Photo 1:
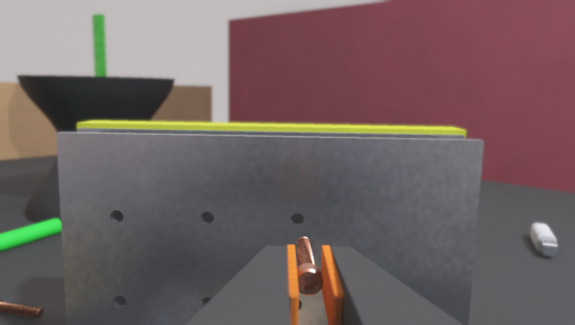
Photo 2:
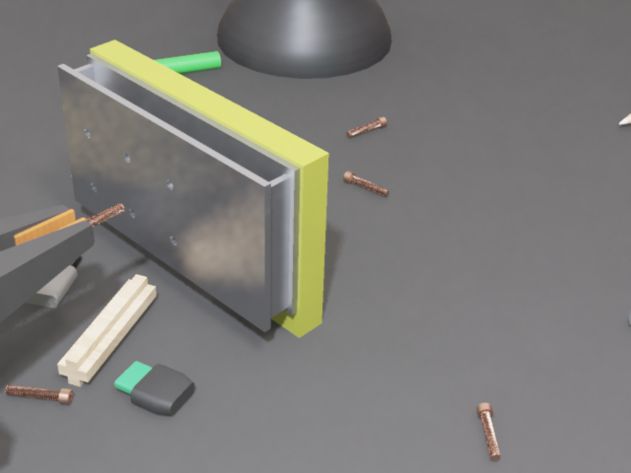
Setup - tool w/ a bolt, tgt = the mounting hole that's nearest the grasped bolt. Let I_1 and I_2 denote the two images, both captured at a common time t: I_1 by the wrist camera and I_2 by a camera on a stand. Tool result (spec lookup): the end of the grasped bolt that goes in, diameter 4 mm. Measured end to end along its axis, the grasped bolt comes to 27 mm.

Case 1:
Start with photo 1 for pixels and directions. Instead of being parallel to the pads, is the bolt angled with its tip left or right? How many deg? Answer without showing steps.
0°
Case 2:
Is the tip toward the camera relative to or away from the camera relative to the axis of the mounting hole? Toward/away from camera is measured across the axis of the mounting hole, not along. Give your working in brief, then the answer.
Photo 1: tip at [303, 243], mounting hole at [297, 219]
Photo 2: tip at [121, 207], mounting hole at [169, 184]
Let g be the gap along the axis, d the offset away from photo 1's camera, and s the offset to the right in photo 1
s ≈ 0.9 mm
In photo 1 it looks 6.5 mm out along the axis: 0.28 g + 0.96 d - 0.01 s = 6.5
In photo 2 it looks 21.6 mm out along the axis: 0.86 g + 0.26 d - 0.43 s = 21.6
Solving: g = 25.8 mm, d = -0.7 mm
Answer: Toward
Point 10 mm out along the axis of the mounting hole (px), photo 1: [298, 228]
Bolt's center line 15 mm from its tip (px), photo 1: [306, 263]
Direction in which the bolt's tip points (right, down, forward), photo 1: [0.00, -0.15, 0.99]
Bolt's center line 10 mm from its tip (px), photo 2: [101, 217]
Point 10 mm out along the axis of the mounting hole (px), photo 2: [151, 193]
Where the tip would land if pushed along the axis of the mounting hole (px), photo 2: [170, 184]
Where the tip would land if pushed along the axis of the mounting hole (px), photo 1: [300, 217]
